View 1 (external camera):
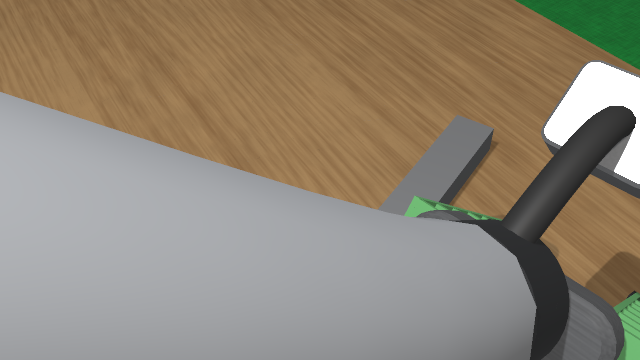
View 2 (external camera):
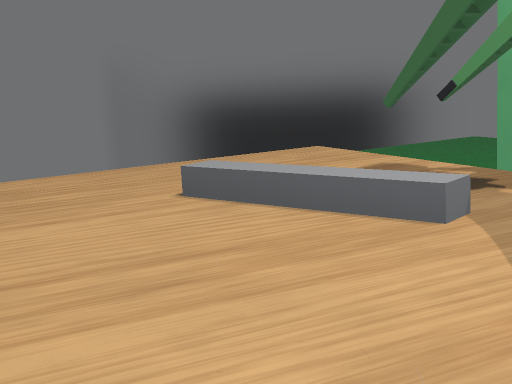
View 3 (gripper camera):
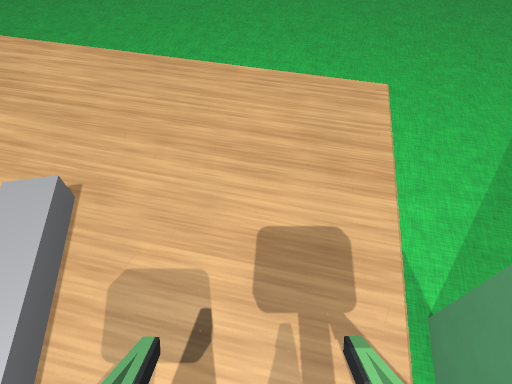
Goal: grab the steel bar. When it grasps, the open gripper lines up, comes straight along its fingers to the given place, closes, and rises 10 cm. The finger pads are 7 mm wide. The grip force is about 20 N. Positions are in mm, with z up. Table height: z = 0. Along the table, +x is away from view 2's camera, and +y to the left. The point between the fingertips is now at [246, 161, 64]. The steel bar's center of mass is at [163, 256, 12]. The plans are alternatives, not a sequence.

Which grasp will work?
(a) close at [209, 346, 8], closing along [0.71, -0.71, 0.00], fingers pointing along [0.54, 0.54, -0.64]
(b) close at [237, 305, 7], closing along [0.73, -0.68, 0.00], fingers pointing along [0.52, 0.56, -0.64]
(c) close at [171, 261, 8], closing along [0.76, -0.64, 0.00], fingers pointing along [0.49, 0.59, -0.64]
(c)

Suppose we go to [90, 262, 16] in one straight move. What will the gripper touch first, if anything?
The steel bar

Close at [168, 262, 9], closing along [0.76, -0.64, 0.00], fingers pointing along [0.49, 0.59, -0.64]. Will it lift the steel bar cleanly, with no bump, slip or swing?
Yes

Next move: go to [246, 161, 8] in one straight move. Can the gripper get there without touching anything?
Yes
